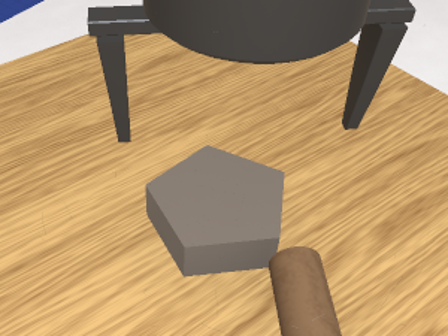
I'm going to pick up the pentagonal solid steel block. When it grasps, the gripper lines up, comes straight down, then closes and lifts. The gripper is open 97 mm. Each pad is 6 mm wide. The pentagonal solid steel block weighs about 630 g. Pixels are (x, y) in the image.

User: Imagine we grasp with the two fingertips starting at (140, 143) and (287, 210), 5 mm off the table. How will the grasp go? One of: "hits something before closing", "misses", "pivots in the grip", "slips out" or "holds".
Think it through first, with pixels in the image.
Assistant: Way in: clear.
The fingers overlap it by 18 mm from their tips.
They meet a corner or a slope.
That's too steep for friction to hold.
Answer: slips out
